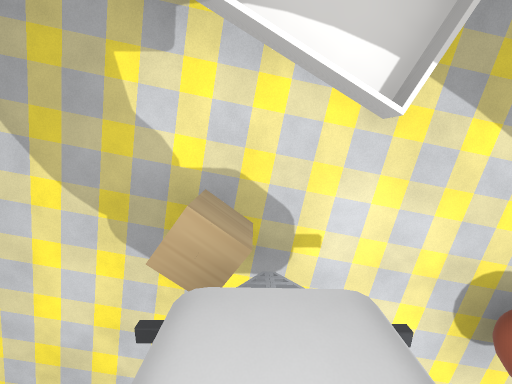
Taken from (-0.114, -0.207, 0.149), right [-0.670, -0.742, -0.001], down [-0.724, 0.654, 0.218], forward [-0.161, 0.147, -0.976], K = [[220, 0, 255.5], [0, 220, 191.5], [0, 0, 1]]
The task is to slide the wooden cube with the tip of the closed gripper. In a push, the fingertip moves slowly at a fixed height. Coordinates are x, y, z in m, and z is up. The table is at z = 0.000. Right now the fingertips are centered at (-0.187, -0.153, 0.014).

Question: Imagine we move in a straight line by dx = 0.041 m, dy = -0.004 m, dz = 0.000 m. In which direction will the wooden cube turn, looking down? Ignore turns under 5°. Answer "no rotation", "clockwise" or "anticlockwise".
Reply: anticlockwise

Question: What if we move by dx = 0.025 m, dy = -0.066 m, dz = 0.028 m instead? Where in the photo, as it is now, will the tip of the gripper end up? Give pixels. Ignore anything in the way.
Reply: (338, 199)

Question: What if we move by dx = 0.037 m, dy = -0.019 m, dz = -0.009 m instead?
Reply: (253, 217)

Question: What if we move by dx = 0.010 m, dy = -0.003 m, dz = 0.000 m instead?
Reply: (262, 266)

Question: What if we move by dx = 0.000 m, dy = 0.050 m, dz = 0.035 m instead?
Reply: (205, 367)

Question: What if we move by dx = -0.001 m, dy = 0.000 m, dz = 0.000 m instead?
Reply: (269, 278)
